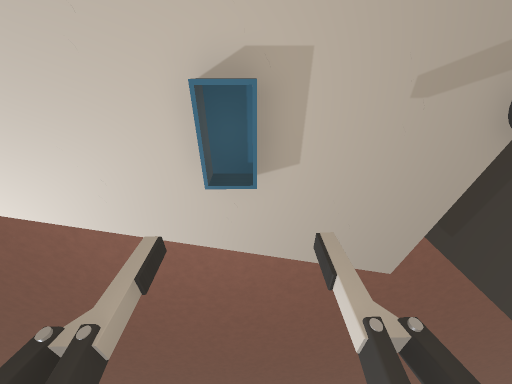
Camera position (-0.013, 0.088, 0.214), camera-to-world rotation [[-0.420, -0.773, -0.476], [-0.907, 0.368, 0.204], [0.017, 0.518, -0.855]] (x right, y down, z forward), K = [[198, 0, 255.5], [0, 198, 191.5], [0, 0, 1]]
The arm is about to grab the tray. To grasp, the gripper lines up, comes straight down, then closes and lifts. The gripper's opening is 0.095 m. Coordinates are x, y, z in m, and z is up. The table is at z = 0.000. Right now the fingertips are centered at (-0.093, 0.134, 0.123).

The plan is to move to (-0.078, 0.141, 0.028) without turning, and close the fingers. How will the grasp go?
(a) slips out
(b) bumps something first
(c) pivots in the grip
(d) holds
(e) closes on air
d

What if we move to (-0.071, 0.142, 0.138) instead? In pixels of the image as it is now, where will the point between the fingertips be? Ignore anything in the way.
(206, 241)

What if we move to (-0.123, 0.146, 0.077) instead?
(246, 231)

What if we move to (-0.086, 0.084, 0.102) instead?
(305, 188)

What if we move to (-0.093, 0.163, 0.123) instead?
(201, 255)
